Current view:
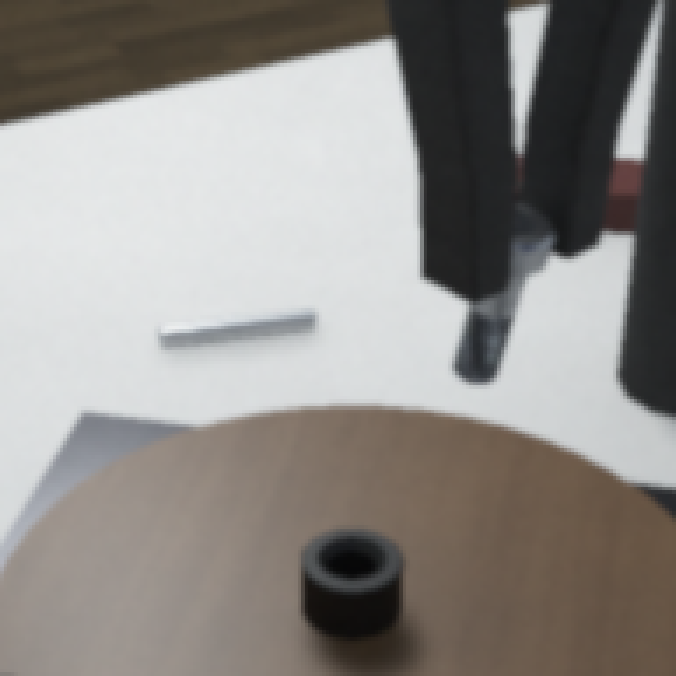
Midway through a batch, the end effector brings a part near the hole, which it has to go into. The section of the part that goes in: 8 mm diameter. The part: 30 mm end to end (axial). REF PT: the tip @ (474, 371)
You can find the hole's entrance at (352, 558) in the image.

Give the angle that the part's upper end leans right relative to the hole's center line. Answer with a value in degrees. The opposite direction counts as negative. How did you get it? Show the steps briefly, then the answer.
Tip at (474, 371)
20 mm back along its center line: (502, 274)
If it were straight, that would be at (481, 263)
The difference has a component of 20.6 px right
At about 6.37 px/mm, that's 20.6 / 6.37 = 3.2 mm
Its upper end leans asin(3.2 / 20) = 9° that way, so its tip points left
Answer: 9

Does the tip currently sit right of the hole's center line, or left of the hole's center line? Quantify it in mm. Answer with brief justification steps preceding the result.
Tip at (474, 371), hole at (352, 558)
Gap along the axis ≈ 42.5 mm
Pushed straight in, it lands at (460, 571)
Its miss has a component of 108.9 px right
Scale that way ≈ 5.53 px/mm
Offset = 108.9 / 5.53 = 19.7 mm
Answer: right, 19.7 mm

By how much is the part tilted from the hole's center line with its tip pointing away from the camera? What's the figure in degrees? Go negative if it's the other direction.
7

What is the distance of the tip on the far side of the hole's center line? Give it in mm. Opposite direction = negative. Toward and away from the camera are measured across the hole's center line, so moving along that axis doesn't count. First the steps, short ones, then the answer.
Tip at (474, 371), hole at (352, 558)
Gap along the axis ≈ 42.5 mm
Pushed straight in, it lands at (460, 571)
Its miss has a component of 8.2 px towards the camera
Scale that way ≈ 3.46 px/mm
Offset = 8.2 / 3.46 = 2.4 mm
Answer: -2.4

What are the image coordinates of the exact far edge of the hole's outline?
(353, 542)

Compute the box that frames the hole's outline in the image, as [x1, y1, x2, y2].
[326, 542, 377, 574]

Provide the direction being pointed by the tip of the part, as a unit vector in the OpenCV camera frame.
[-0.17, 0.71, 0.69]

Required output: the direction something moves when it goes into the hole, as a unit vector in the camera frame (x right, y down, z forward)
[-0.02, 0.81, 0.59]

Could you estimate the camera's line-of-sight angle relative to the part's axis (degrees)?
52°

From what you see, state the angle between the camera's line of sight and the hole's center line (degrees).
51°
